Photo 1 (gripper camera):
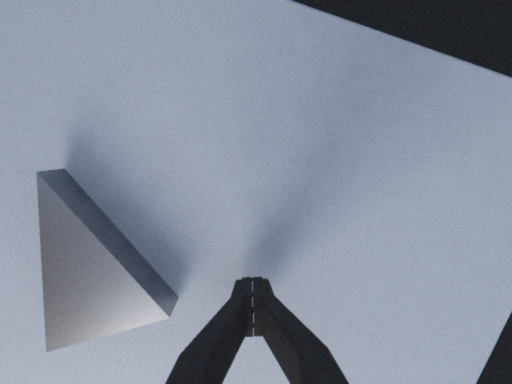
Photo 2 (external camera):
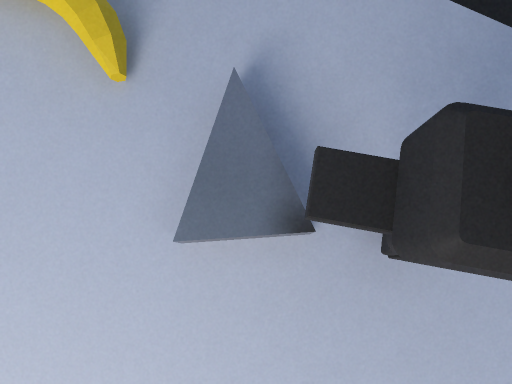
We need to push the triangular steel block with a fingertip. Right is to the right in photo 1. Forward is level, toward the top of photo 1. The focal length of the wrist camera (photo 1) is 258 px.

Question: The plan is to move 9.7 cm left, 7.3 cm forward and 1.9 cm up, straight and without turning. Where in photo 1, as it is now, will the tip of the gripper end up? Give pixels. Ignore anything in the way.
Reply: [56, 185]

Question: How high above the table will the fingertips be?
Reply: 3.1 cm

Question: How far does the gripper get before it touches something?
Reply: All the way
